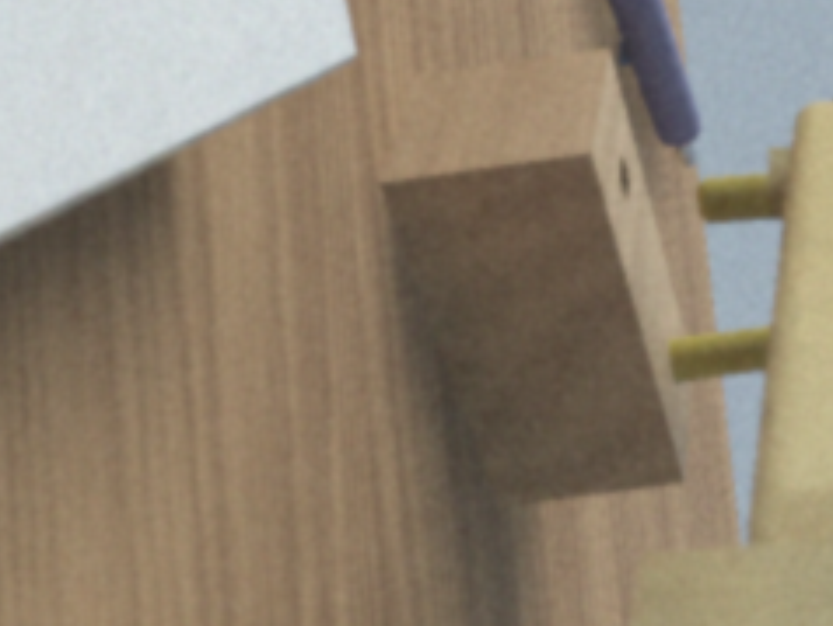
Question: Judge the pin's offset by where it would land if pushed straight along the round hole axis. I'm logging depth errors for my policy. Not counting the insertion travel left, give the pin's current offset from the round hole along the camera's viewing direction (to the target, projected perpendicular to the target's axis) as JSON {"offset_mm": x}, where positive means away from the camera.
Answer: {"offset_mm": 3}

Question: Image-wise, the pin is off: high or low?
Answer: Low

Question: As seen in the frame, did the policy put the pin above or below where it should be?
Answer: Below

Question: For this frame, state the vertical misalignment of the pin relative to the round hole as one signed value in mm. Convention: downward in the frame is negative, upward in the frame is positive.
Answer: -3 mm
